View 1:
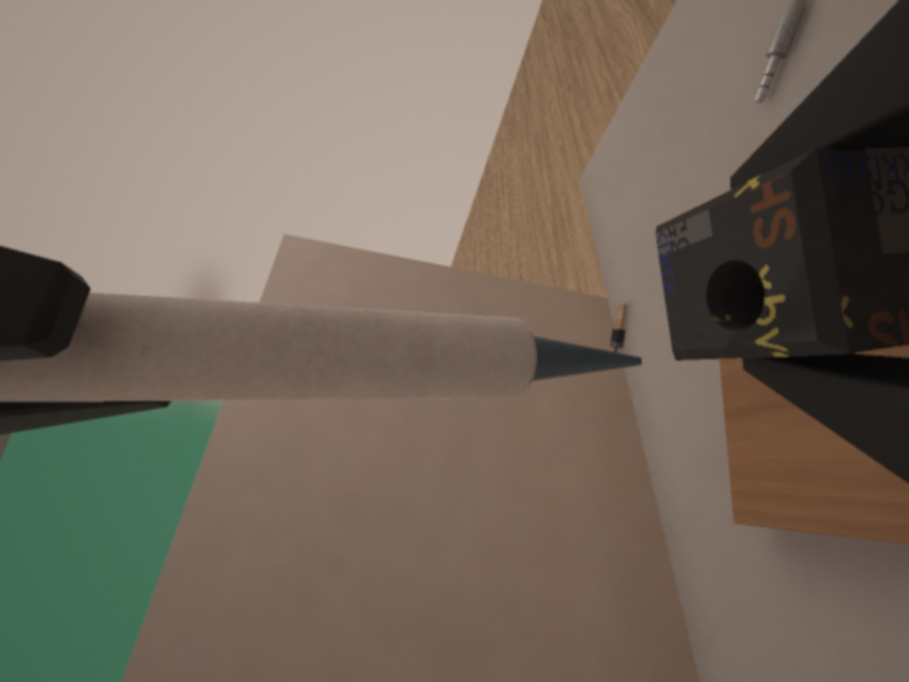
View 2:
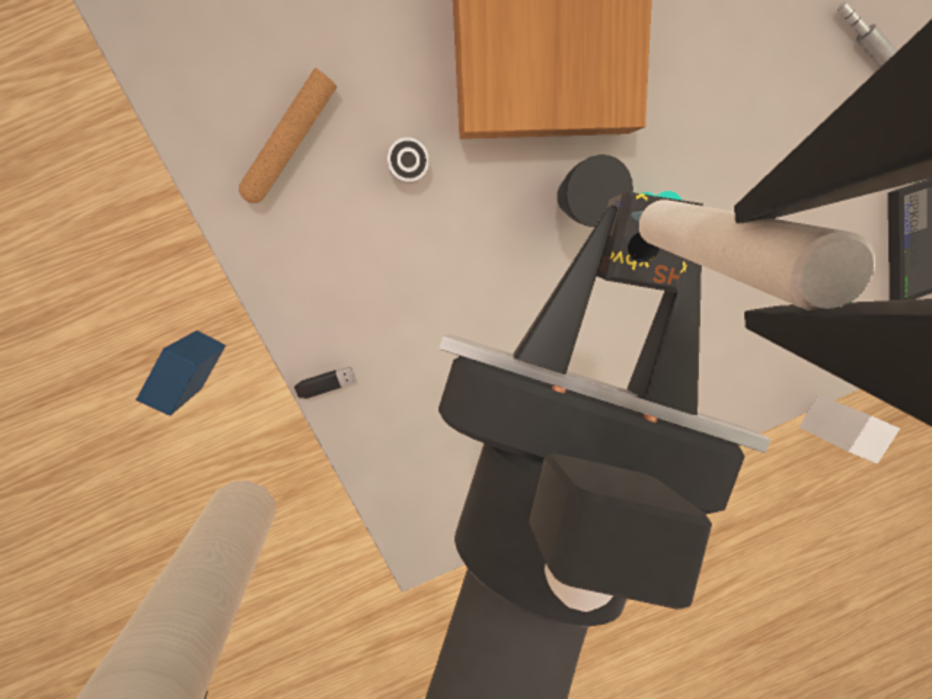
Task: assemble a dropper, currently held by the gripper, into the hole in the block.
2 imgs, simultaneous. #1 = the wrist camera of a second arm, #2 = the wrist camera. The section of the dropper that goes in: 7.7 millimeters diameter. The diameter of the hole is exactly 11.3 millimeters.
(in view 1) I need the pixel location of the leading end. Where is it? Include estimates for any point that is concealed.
[639, 361]
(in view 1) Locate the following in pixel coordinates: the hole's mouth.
[733, 295]
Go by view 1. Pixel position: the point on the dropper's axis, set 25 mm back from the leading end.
[507, 357]
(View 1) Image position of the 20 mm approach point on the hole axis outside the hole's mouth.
[621, 307]
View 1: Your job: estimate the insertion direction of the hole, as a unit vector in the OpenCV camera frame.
[0.97, -0.11, 0.22]
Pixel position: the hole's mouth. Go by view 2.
[643, 247]
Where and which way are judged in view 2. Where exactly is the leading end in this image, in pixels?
[633, 214]
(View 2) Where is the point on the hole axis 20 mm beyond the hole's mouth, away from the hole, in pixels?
[659, 247]
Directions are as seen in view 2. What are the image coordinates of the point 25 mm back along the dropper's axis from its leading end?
[662, 223]
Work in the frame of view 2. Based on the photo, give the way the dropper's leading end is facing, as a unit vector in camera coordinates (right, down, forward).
[0.01, -0.37, 0.93]
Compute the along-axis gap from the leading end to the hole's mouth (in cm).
1.19 cm
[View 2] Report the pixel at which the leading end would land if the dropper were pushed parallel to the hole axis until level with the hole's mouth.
[625, 216]
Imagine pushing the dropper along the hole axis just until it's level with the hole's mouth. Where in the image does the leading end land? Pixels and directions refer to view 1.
[697, 353]
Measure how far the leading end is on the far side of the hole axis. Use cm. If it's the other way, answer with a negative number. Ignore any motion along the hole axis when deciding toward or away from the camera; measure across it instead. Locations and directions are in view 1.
+0.93
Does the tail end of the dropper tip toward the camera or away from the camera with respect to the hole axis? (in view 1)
toward
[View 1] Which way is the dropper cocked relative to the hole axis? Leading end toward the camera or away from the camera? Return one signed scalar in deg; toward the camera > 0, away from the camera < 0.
-7
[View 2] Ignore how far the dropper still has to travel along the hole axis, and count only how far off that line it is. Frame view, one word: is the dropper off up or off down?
up
